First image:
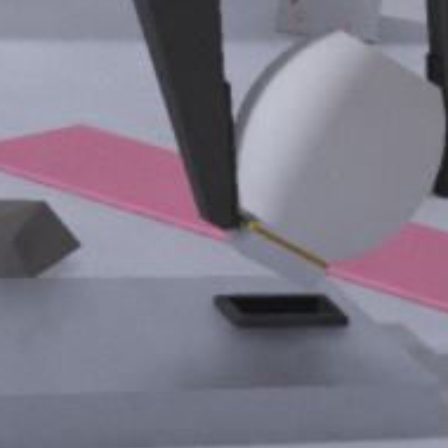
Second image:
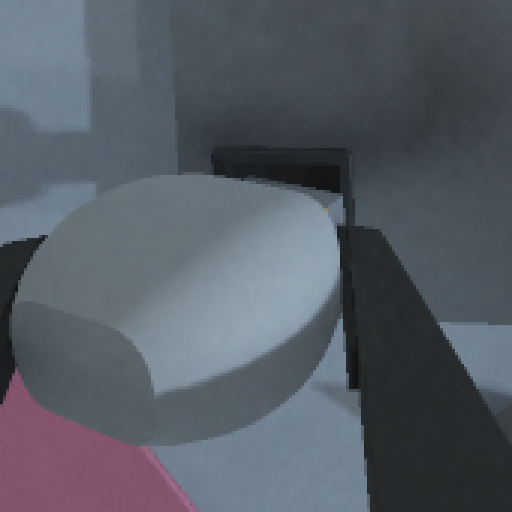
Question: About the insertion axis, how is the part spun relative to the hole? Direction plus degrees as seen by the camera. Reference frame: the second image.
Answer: CCW 2.7°

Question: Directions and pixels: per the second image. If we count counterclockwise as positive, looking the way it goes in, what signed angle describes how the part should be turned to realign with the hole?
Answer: -2.7°

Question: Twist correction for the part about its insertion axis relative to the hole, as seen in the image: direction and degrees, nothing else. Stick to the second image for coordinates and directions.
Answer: clockwise 2.7°

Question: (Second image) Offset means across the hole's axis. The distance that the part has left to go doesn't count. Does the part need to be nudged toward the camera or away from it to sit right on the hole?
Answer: Away from it

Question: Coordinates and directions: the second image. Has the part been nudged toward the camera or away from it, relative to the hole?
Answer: Toward it

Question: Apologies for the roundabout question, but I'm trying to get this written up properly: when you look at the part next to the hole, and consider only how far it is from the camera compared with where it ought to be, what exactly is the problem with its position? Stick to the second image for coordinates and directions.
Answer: It's too close to the camera

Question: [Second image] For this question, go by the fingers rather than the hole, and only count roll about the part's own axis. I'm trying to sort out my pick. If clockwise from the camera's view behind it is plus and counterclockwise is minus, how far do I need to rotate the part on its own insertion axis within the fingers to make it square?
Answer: 4.0°

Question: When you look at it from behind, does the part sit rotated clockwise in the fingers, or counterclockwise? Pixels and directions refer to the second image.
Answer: counterclockwise

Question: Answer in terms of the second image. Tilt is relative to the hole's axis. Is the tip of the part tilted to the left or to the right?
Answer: The tip is tilted to the right.

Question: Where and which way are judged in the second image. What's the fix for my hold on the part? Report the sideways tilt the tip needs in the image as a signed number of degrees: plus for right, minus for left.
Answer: -23.5°

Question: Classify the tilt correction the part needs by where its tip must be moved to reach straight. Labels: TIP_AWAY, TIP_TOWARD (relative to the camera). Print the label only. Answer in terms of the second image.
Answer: TIP_AWAY

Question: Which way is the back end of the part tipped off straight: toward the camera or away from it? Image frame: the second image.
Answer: The back end is tipped away from the camera.

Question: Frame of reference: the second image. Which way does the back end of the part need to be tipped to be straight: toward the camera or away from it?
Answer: The back end needs to be tipped toward the camera.

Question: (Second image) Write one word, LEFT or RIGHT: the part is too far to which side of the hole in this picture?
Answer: RIGHT

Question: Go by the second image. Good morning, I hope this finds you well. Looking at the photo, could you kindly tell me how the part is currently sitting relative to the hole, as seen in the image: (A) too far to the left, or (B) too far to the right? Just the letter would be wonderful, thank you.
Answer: B
